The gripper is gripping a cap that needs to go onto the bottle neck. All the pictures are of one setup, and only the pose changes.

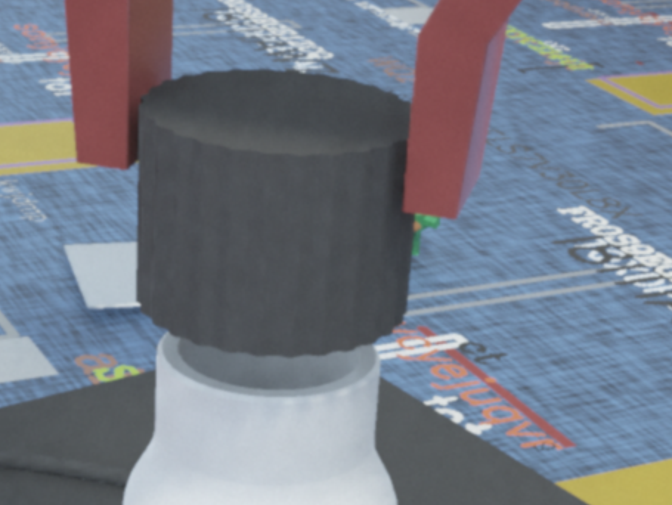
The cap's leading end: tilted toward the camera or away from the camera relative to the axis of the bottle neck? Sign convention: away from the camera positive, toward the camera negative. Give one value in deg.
0
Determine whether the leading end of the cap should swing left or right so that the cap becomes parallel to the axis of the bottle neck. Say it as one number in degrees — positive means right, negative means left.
0
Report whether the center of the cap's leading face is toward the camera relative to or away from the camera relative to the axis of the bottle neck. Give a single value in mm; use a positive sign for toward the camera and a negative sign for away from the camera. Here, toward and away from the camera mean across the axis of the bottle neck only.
0
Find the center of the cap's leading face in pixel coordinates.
(272, 300)
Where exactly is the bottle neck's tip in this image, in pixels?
(269, 349)
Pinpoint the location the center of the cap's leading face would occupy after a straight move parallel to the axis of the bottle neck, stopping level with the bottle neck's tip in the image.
(269, 349)
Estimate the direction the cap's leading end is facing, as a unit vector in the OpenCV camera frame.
[-0.09, 0.90, 0.44]

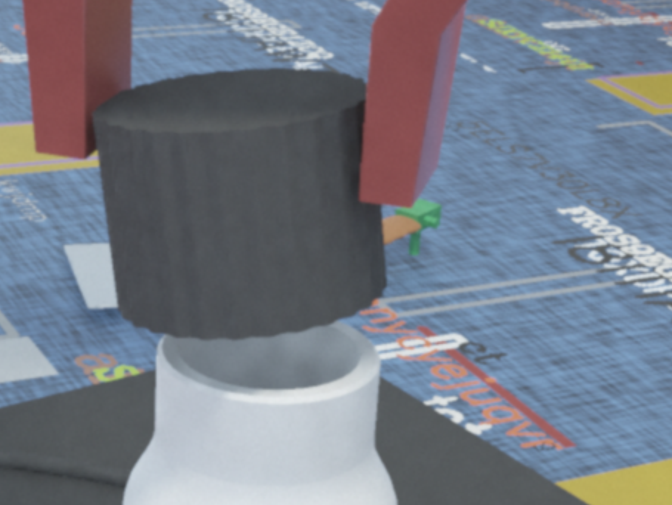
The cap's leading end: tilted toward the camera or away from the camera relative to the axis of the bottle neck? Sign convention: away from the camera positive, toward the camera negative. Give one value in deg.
-4
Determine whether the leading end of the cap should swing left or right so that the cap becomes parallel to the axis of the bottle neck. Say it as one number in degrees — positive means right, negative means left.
-8
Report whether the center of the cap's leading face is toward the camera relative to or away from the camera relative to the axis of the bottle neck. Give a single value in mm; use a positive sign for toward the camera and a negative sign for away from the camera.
-2
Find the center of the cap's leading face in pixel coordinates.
(252, 292)
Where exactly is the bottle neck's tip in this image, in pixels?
(269, 349)
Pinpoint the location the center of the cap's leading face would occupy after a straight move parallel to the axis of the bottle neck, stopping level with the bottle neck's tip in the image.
(250, 344)
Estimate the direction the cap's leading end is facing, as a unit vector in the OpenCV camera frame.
[0.06, 0.92, 0.38]

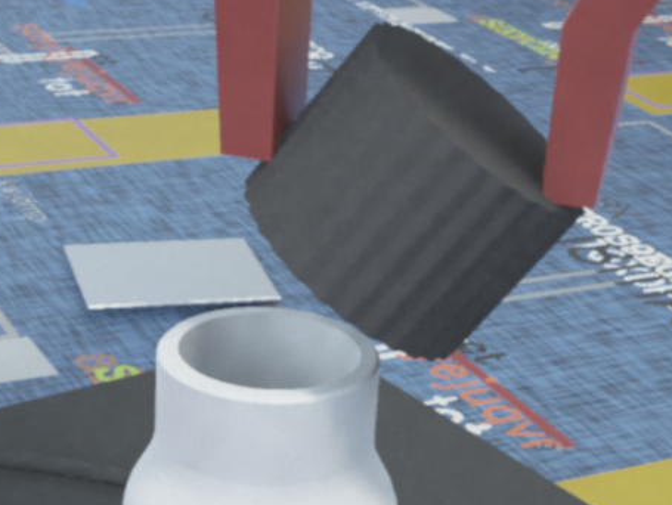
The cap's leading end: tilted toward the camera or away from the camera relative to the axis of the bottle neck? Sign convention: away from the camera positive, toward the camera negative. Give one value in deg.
4
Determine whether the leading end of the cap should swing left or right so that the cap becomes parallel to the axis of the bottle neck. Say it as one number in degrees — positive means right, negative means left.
35
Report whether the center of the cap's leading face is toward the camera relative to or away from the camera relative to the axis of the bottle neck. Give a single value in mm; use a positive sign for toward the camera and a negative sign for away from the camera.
-2
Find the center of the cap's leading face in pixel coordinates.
(352, 263)
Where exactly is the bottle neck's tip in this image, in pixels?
(269, 349)
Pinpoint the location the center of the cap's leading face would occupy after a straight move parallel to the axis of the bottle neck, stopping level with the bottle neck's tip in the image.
(346, 350)
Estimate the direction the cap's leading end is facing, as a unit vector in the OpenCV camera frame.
[-0.64, 0.68, 0.37]

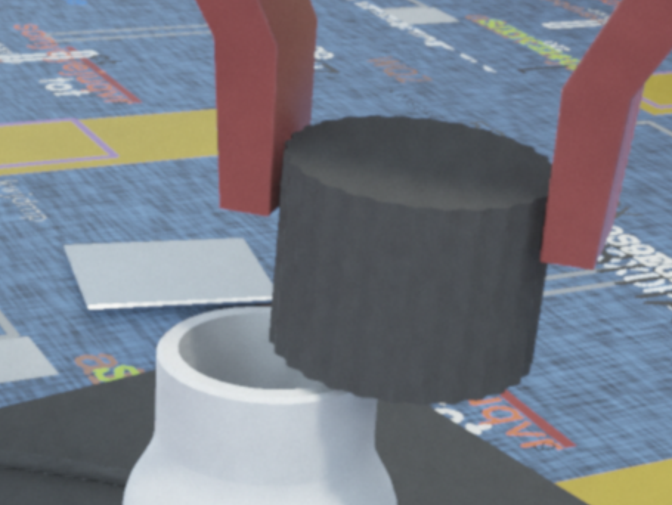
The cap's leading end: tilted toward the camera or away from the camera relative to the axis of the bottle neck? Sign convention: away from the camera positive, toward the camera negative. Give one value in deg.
0
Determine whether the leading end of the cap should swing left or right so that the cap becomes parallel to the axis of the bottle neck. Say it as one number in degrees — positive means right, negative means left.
2
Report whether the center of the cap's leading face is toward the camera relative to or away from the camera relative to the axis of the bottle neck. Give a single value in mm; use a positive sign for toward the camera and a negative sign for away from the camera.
-1
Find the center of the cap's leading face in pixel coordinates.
(401, 344)
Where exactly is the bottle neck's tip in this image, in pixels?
(269, 349)
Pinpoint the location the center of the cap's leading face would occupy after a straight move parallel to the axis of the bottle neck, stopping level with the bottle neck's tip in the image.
(400, 356)
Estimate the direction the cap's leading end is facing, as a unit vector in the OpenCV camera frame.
[-0.11, 0.89, 0.44]

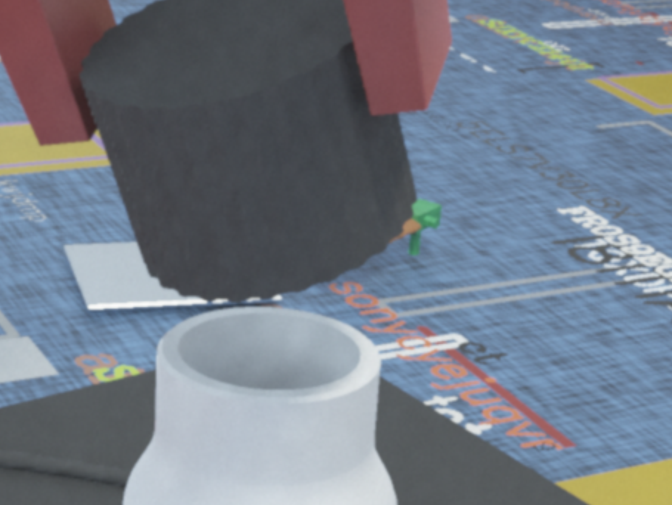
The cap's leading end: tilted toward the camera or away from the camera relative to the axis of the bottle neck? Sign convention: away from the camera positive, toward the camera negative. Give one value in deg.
10
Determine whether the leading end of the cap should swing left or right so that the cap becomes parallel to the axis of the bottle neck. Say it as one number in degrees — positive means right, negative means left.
-17
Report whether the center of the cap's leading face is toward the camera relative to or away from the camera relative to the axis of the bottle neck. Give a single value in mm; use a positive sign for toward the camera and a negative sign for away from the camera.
5
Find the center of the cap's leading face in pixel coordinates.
(279, 222)
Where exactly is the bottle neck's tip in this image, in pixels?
(269, 349)
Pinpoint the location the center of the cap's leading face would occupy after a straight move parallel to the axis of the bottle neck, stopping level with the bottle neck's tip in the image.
(271, 364)
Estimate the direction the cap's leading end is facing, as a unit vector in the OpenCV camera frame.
[0.20, 0.79, 0.58]

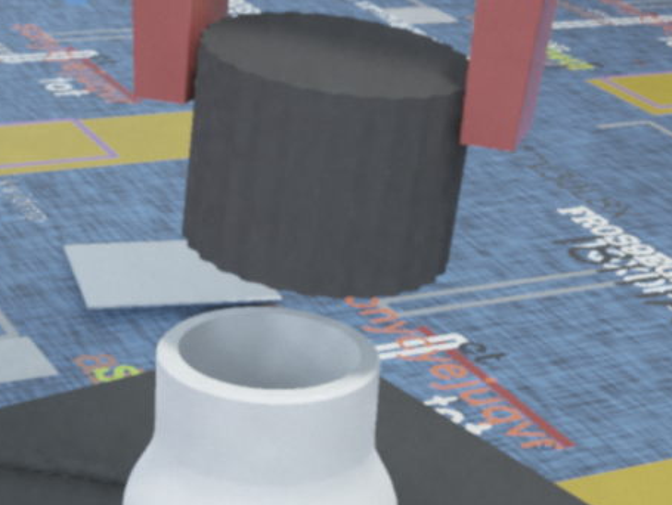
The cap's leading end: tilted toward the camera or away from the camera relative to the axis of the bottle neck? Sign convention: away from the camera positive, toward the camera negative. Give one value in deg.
1
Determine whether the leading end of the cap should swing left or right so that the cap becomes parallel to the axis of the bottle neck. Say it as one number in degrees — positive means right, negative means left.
4
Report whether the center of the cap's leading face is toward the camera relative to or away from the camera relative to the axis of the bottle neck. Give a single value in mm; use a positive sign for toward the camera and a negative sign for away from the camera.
-5
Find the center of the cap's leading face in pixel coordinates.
(315, 243)
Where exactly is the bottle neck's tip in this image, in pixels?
(269, 349)
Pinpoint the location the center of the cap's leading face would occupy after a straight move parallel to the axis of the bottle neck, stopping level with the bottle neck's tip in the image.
(309, 338)
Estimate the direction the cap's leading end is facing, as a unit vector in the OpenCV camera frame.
[-0.15, 0.89, 0.44]

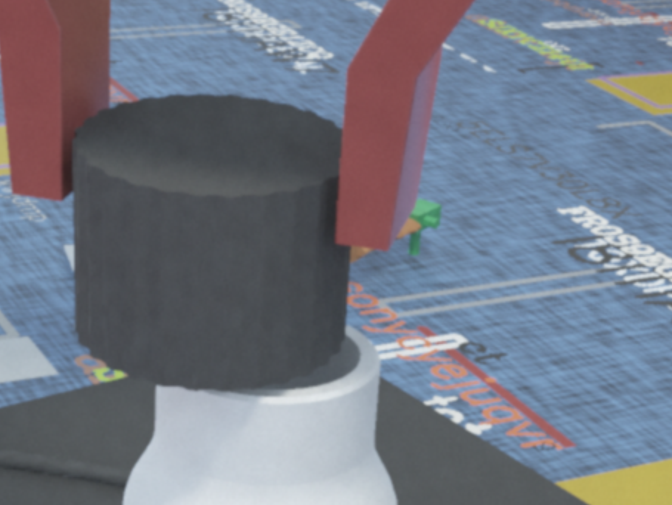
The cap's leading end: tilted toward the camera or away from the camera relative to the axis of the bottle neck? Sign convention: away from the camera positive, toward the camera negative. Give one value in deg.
3
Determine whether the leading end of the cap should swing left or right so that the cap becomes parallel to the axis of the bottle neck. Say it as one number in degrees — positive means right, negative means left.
0
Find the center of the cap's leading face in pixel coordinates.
(211, 327)
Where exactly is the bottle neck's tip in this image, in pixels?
(269, 349)
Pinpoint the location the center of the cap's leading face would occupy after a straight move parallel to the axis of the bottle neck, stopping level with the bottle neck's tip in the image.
(210, 345)
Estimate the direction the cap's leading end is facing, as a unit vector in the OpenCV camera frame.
[-0.08, 0.87, 0.48]

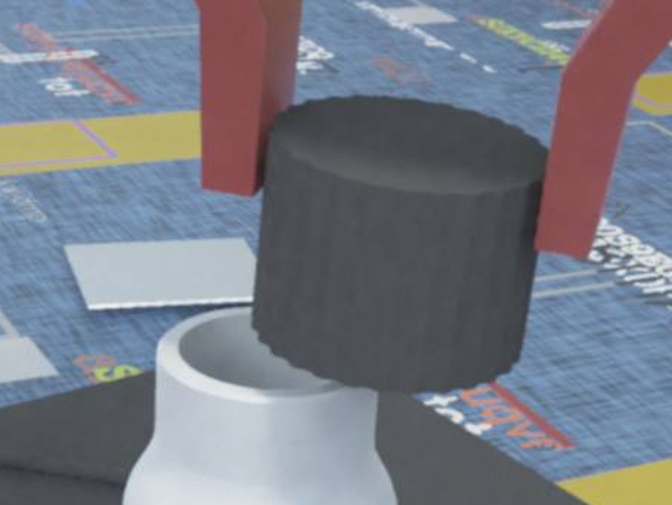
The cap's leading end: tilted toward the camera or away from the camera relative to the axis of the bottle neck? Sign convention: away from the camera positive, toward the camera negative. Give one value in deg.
1
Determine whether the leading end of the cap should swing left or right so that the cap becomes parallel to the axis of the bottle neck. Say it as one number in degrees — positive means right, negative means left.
3
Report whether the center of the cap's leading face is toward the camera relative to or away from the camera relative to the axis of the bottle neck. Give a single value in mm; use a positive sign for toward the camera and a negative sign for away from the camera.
5
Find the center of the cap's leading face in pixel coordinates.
(387, 331)
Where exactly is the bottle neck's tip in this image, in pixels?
(269, 349)
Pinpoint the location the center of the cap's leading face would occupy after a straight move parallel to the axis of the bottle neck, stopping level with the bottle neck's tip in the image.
(383, 372)
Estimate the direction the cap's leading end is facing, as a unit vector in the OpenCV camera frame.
[-0.13, 0.89, 0.45]
